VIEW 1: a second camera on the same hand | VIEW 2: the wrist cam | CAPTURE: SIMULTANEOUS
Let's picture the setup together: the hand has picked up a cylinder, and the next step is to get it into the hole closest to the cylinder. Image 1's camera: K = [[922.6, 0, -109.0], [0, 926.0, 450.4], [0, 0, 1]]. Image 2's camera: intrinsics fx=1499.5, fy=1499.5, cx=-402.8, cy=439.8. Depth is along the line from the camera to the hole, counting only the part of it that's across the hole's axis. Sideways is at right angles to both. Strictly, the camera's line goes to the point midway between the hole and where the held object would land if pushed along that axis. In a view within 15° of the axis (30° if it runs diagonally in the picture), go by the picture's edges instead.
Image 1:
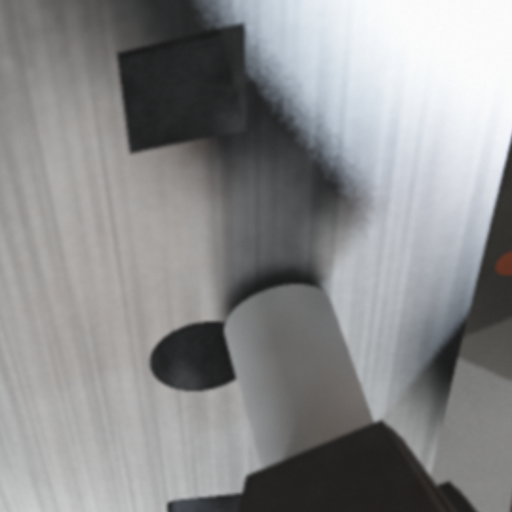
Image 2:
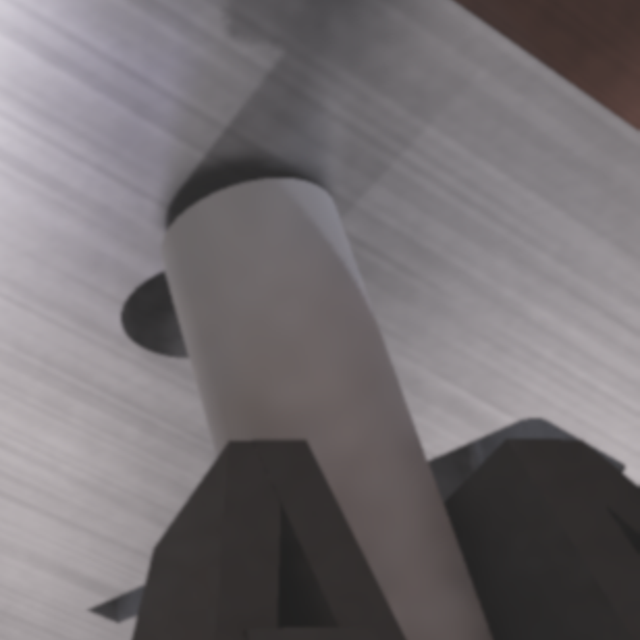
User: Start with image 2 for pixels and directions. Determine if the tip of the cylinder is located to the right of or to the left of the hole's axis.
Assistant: right
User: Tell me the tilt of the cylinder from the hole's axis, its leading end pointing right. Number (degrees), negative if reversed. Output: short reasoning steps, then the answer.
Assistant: Leading end at [246, 234]
10 mm back along its center line: [292, 377]
If it were straight, that would be at [268, 376]
The difference has a component of 23.9 px right
At about 20.35 px/mm, that's 23.9 / 20.35 = 1.2 mm
Its rear end leans asin(1.2 / 10) = 7° that way, so its leading end points left
So: -7
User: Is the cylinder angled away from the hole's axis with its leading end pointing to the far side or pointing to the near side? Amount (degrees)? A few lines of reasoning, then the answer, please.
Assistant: If it were straight, the cylinder would be seen about 51° from end-on
It's seen about 54° from end-on
Its rear end leans 54 - 51 = 3° to the far side, so its leading end points to the near side
So: 3 degrees to the near side
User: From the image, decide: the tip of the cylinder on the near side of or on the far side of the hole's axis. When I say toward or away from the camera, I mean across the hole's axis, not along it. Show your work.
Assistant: Image 2: leading end at [246, 234], hole at [206, 311]
Image 1: leading end at [277, 319], hole at [202, 357]
Let g be the gap along the axis, d the offset away from image 2's camera, and s the offset to the right in image 2
s ≈ 2.8 mm
In image 2 it looks -4.1 mm out along the axis: 0.8 g + 0.6 d - 0.01 s = -4.1
In image 1 it looks 7.1 mm across the axis (right is positive): -0.64 d + 0.77 s = 7.1
Solving: g = 0.7 mm, d = -7.7 mm
So: near side
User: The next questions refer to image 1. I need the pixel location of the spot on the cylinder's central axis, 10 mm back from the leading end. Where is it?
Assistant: [305, 408]
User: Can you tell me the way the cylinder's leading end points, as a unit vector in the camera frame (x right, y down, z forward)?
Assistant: [-0.02, -0.85, 0.53]
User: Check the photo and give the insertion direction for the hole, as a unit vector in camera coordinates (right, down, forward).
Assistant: [0.08, -0.79, 0.60]
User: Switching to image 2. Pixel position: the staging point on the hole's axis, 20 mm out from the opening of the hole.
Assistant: [243, 597]
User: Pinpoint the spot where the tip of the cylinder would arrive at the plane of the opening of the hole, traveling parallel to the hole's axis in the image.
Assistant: [245, 224]
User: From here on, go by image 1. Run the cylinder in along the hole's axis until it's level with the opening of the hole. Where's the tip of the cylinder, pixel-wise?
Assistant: [276, 313]
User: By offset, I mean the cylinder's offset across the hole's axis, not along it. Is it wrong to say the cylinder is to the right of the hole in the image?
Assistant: No
